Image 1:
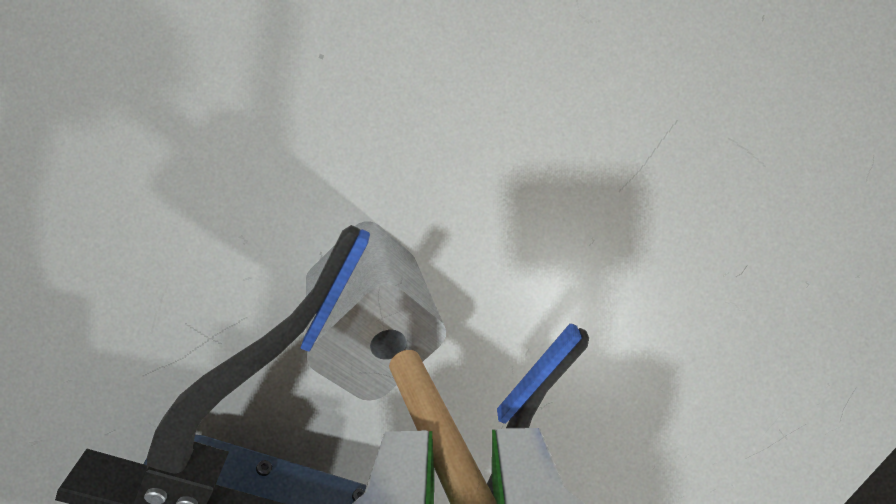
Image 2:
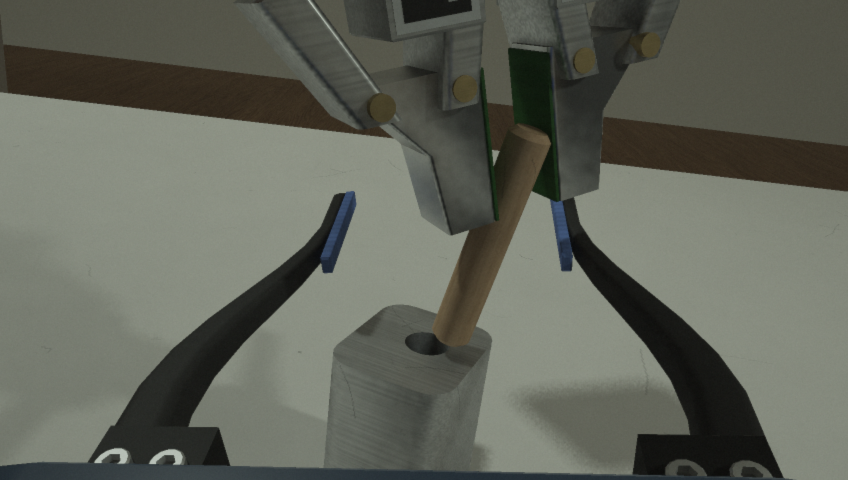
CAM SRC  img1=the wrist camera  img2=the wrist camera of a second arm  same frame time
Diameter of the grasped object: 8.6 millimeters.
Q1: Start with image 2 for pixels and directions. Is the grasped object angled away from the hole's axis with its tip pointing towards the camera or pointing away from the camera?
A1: away
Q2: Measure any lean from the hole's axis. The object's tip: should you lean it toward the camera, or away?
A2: toward
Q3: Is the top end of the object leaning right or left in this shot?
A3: Right.
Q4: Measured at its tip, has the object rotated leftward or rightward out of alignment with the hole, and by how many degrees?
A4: Leftward, 11°
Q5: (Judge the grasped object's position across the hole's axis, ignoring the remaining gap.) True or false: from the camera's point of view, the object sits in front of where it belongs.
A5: True
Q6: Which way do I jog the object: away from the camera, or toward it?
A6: away
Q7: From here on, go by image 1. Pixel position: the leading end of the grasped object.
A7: (402, 358)
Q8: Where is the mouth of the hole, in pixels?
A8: (388, 344)
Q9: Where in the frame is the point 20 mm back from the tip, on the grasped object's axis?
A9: (430, 415)
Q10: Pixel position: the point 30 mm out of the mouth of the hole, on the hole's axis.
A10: (408, 426)
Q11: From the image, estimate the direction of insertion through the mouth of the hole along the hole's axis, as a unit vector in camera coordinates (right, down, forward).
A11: [-0.25, -0.44, 0.86]
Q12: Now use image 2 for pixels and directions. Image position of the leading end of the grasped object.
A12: (449, 338)
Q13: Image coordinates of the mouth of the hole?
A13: (427, 343)
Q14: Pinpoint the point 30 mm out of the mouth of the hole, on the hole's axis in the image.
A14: (444, 215)
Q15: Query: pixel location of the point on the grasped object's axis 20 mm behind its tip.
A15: (480, 259)
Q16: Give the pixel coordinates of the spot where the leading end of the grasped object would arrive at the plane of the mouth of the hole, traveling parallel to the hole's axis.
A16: (447, 349)
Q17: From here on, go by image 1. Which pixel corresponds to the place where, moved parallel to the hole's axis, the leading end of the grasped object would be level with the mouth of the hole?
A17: (401, 352)
